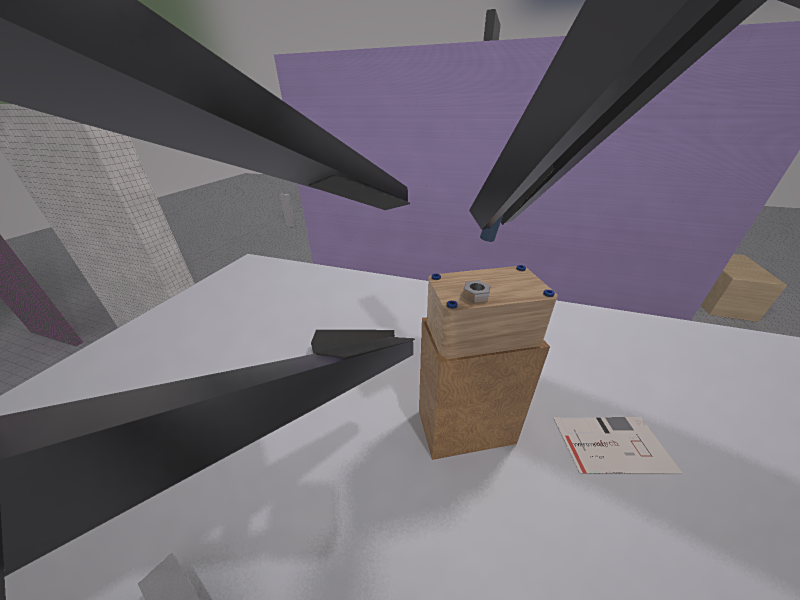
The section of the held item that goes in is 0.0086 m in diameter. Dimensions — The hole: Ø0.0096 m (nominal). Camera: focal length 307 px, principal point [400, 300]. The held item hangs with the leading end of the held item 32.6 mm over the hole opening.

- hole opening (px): [477, 286]
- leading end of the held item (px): [487, 238]
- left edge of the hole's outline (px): [469, 285]
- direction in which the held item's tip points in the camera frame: [-0.14, 0.81, 0.57]
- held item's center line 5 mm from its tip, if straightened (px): [488, 230]
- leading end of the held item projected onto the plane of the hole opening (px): [479, 286]
